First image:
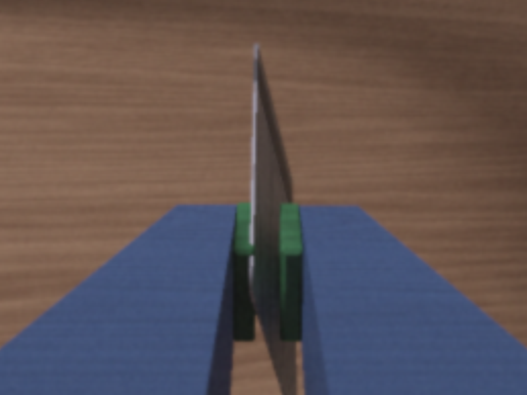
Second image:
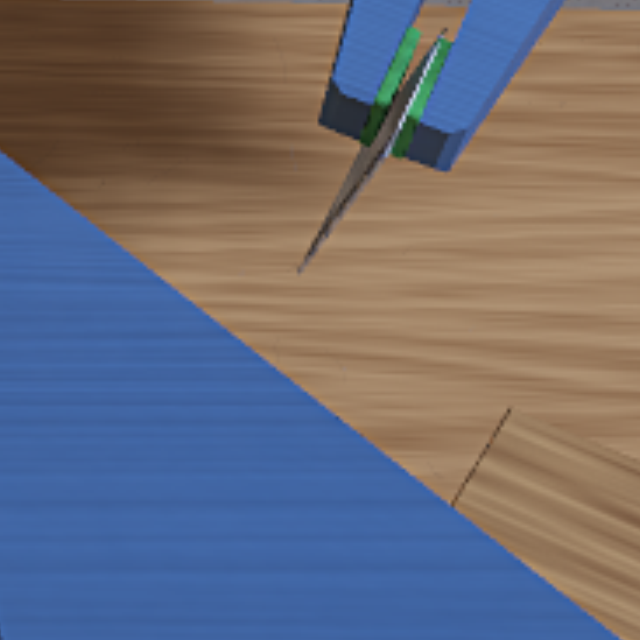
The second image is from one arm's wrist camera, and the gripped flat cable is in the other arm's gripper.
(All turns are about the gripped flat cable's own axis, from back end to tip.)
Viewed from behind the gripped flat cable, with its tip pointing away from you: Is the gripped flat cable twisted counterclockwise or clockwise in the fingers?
Counterclockwise

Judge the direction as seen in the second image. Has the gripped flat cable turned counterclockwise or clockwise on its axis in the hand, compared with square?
Clockwise

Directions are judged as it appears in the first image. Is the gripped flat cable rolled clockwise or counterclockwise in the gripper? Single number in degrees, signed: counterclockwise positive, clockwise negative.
13
